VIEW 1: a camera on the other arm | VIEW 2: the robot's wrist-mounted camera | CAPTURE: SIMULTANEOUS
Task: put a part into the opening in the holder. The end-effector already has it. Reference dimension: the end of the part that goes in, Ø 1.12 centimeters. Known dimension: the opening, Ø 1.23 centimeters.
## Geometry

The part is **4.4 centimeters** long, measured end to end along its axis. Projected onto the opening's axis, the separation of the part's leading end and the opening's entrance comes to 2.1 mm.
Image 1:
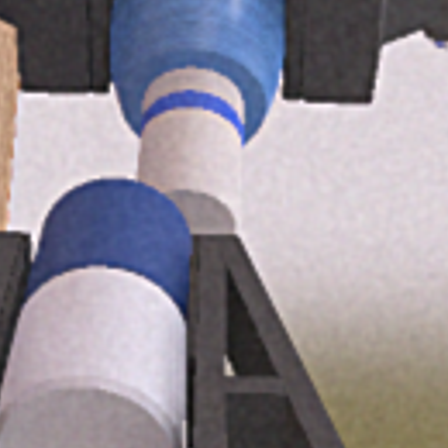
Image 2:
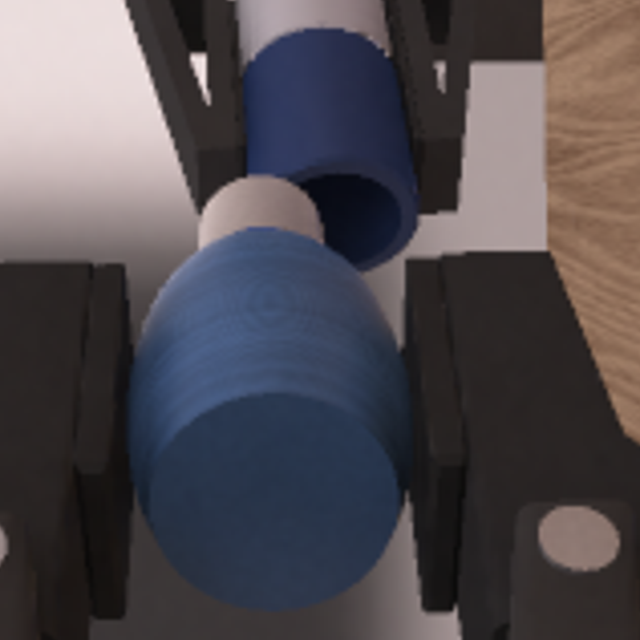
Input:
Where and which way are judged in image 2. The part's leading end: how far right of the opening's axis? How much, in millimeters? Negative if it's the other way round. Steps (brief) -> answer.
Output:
Leading end at (259, 230), opening at (335, 221)
Gap along the axis ≈ 2.1 mm
Pushed straight in, it lands at (258, 214)
Its miss has a component of 75.9 px left
Scale that way ≈ 10.84 px/mm
Offset = 75.9 / 10.84 = 7.0 mm
=> -7.0
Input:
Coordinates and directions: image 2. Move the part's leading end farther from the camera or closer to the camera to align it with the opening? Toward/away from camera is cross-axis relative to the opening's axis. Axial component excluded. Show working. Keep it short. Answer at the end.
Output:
Image 2: leading end at (259, 230), opening at (335, 221)
Image 1: leading end at (185, 225), opening at (116, 245)
Let g be the gap along the axis, d the offset away from image 2's camera, and s the offset to the right in image 2
s ≈ -7.0 mm
In image 2 it looks -0.1 mm out along the axis: 0.71 g + 0.71 d + 0.02 s = -0.1
In image 1 it looks 3.1 mm out along the axis: 0.46 g - 0.89 d - 0.06 s = 3.1
Solving: g = 2.0 mm, d = -2.0 mm
=> Farther
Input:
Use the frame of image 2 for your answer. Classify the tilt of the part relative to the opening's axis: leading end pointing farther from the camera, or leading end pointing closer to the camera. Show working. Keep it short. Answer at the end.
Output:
If it were straight, the part would be seen about 45° from end-on
It's seen about 24° from end-on
Its back end leans 45 - 24 = 21° closer to the camera, so its leading end points farther from the camera
=> Farther
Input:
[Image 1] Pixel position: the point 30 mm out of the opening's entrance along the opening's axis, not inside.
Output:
(132, 134)
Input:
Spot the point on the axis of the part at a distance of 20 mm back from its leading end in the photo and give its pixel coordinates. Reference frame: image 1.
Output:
(194, 95)
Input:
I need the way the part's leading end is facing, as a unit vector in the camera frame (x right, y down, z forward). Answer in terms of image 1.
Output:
[-0.04, 0.79, -0.62]
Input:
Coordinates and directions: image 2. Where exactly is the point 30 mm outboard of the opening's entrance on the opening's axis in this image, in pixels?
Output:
(370, 492)
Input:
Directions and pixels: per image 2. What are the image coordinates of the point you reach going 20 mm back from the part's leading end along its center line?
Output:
(265, 332)
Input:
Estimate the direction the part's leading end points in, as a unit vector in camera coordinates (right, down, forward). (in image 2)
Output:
[-0.01, -0.30, 0.95]
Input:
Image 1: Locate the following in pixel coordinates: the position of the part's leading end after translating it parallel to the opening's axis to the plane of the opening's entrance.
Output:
(185, 234)
